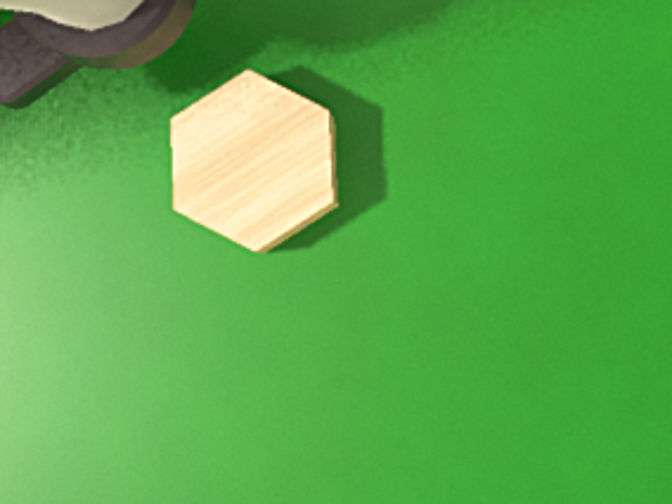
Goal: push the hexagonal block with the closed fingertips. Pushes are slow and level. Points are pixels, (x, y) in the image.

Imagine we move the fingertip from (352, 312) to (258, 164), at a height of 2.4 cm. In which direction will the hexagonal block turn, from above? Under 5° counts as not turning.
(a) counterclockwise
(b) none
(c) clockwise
b
